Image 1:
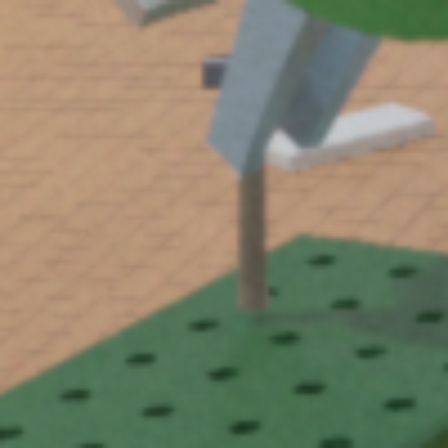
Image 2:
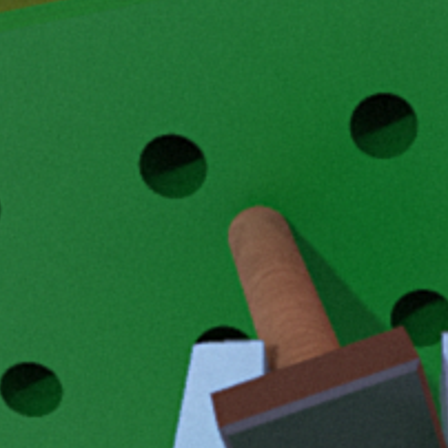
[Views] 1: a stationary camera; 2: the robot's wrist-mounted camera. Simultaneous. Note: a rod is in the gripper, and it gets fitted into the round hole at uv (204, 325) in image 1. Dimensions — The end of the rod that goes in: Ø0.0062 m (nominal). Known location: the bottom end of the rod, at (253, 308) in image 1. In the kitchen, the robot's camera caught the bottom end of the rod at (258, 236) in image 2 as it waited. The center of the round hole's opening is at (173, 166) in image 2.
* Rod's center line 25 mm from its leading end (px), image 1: (251, 190)
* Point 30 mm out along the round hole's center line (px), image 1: (188, 190)
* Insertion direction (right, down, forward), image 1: [0.13, 0.95, 0.29]
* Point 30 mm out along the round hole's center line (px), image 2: (136, 289)
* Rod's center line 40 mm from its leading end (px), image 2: (320, 402)
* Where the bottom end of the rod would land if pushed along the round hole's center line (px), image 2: (260, 227)
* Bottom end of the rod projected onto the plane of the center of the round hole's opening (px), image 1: (254, 318)

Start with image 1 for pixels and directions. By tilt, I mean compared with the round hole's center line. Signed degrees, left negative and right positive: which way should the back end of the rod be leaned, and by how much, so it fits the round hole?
-6°

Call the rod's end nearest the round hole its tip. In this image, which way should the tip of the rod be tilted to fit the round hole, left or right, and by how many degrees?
Right, 6 degrees

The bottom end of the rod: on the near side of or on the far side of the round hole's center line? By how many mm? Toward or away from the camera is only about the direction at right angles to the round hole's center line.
Far side, 0.4 mm

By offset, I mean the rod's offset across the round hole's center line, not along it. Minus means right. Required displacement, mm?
10.6 mm

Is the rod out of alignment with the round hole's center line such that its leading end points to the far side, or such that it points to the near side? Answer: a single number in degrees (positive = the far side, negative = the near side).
-9

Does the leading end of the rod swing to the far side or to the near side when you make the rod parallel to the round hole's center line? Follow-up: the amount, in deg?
Far side, 9°
